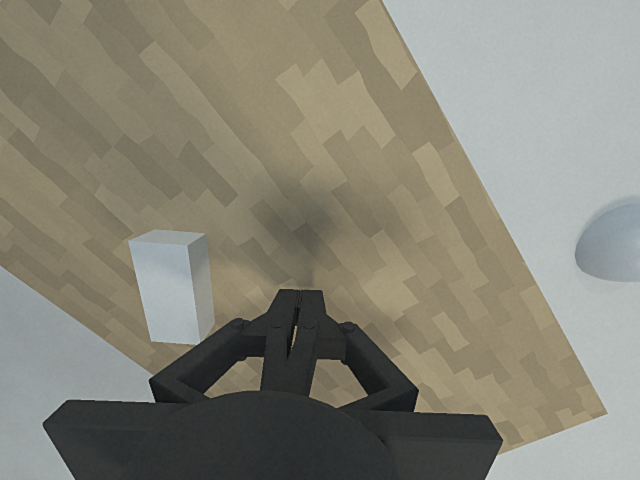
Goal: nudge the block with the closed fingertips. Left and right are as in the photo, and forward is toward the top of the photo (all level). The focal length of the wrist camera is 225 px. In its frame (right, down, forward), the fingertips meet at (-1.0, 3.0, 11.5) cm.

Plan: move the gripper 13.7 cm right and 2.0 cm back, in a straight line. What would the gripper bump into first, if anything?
Nothing

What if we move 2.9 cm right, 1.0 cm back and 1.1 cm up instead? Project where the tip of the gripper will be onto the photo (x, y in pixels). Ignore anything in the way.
(359, 330)
